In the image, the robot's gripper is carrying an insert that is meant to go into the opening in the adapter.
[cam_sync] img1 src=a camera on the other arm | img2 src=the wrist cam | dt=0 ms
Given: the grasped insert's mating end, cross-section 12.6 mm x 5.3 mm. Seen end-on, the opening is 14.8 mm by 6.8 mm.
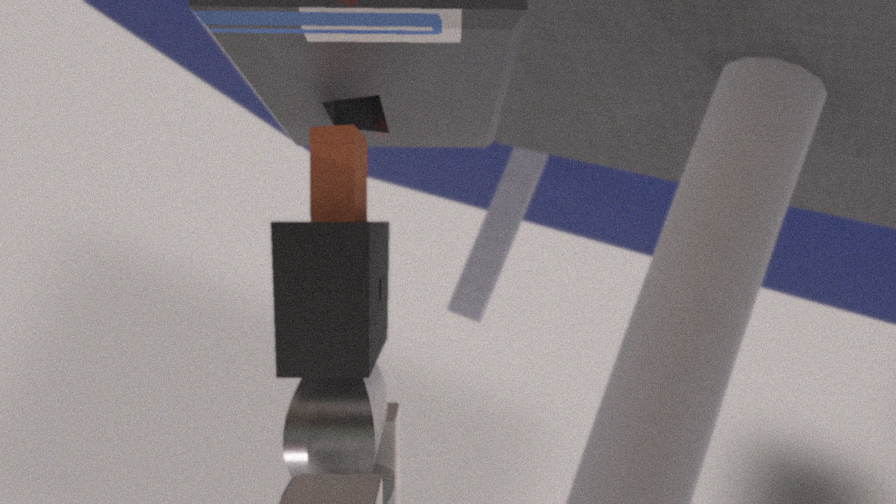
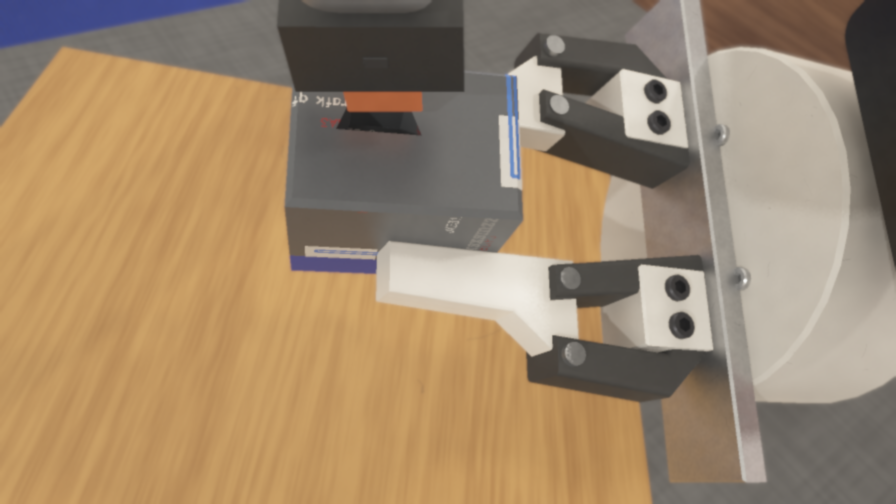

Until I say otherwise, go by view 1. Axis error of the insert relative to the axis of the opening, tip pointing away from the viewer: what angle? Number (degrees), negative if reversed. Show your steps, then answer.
If it were straight, the insert would be seen about 74° from end-on
It's seen about 83° from end-on
Its back end leans 83 - 74 = 9° away from the viewer, so its tip points toward the viewer
=> -9

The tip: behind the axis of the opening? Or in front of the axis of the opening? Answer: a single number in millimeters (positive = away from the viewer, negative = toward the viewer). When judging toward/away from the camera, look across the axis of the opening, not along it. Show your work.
View 1: tip at [338, 131], opening at [356, 115]
View 2: tip at [385, 98], opening at [379, 114]
Let g be the gap along the axis, d the offset away from view 1's camera, and s the offset to the right in view 1
s ≈ -2.1 mm
In view 1 it looks 1.9 mm out along the axis: 0.95 g + 0.3 d = 1.9
In view 2 it looks 0.5 mm across the axis (right is positive): -1.0 d = 0.5
Solving: g = 2.2 mm, d = -0.5 mm
=> -0.5

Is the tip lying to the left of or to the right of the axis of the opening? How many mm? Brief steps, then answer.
Tip at [338, 131], opening at [356, 115]
Gap along the axis ≈ 2.2 mm
Pushed straight in, it lands at [339, 113]
Its miss has a component of 17.5 px to the left
Scale that way ≈ 8.44 px/mm
Offset = 17.5 / 8.44 = 2.1 mm
=> 2.1 mm left

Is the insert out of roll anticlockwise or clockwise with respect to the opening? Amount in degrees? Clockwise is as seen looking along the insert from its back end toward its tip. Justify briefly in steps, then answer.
Across its tip, its midline runs from [317, 131] to [360, 131]
Matched to the opening, that would run from [317, 131] to [360, 131]
So it's rolled about 0°
=> 0°
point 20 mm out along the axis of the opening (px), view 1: [353, 280]
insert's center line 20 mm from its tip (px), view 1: [339, 298]
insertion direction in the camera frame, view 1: [0.00, -0.99, 0.12]
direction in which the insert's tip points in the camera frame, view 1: [0.00, -1.00, -0.05]
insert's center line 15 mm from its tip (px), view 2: [378, 47]
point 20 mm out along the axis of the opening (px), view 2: [391, 48]
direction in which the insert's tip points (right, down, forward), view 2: [-0.02, 0.30, 0.95]
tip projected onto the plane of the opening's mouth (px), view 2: [384, 104]
